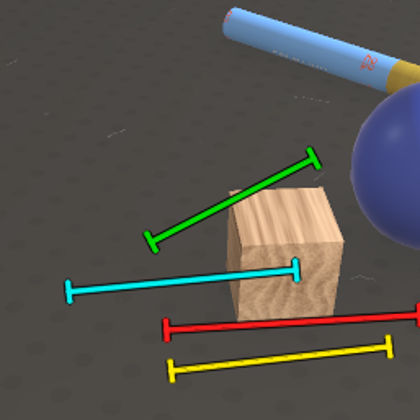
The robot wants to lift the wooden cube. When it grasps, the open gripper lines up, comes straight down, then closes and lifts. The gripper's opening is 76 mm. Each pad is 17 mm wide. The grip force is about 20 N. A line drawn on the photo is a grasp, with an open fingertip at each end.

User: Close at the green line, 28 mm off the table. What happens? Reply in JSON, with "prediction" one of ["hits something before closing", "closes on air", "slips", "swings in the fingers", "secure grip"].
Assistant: {"prediction": "slips"}
